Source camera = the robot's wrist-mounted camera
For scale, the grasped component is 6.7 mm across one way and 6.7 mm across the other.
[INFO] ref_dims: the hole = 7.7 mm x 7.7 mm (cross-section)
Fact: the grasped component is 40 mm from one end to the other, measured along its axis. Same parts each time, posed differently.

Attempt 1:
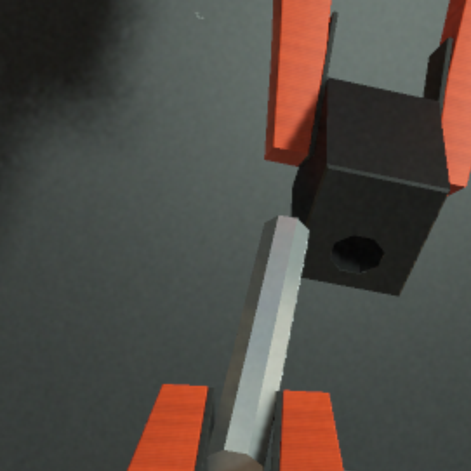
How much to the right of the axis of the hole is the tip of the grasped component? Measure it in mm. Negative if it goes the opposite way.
-11
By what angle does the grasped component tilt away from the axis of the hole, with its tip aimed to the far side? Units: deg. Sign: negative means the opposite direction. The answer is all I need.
+2
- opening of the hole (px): [356, 255]
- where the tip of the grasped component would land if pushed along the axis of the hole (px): [286, 225]

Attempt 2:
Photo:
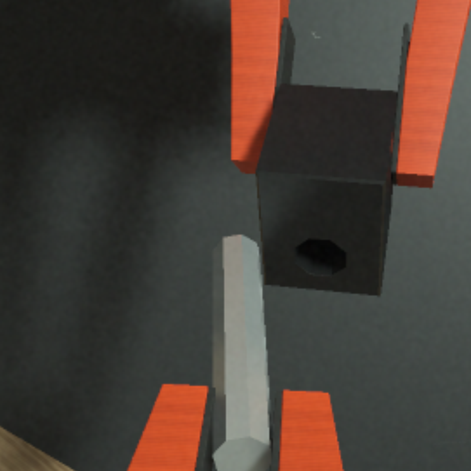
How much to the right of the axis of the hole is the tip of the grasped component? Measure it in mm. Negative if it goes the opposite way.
-12
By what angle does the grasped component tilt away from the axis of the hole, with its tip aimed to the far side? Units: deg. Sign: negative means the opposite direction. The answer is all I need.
+13
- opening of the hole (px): [320, 257]
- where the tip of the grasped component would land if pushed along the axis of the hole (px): [238, 248]

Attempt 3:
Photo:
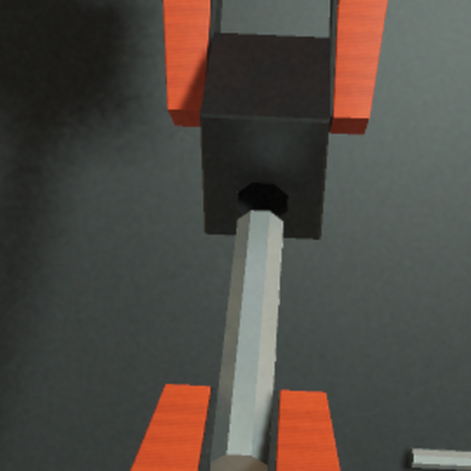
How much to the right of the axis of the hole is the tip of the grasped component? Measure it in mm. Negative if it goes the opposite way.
0
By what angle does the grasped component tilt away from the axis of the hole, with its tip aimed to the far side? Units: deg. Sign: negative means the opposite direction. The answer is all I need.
0
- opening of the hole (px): [262, 202]
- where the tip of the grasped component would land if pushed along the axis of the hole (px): [262, 202]

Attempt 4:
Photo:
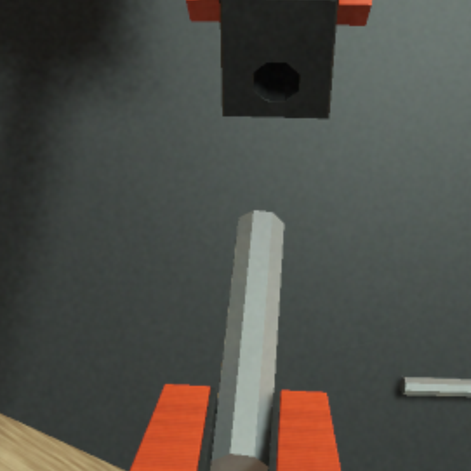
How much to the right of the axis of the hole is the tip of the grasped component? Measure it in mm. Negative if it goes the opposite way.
-2
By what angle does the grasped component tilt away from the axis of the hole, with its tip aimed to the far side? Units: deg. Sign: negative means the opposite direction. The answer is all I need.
+1
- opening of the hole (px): [276, 82]
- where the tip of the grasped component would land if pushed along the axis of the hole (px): [264, 109]

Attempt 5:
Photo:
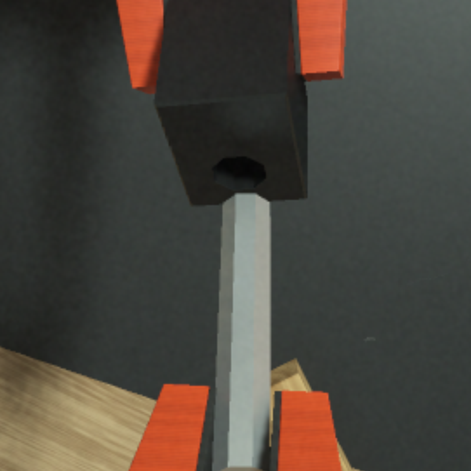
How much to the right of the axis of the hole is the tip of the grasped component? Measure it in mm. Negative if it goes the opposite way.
+1
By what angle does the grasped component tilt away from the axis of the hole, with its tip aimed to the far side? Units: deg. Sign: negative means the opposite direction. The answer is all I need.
+3
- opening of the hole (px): [239, 173]
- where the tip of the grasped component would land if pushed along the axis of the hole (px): [248, 172]

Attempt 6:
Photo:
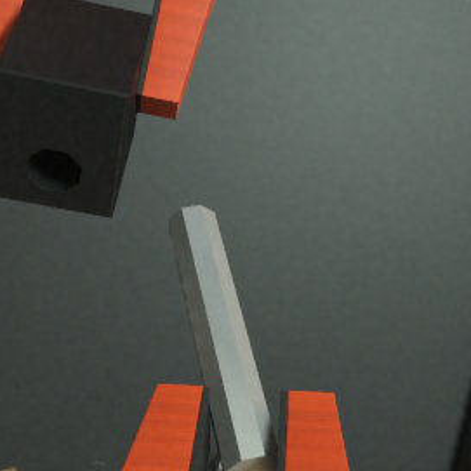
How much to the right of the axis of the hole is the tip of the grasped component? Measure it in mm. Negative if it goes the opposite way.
+21
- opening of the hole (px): [53, 171]
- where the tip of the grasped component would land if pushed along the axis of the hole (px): [195, 199]
